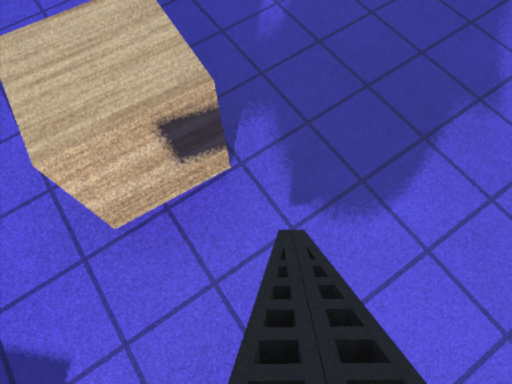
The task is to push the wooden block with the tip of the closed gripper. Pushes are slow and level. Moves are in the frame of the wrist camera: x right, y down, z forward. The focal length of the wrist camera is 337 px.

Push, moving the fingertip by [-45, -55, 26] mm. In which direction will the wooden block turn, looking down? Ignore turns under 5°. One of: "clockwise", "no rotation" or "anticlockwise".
anticlockwise
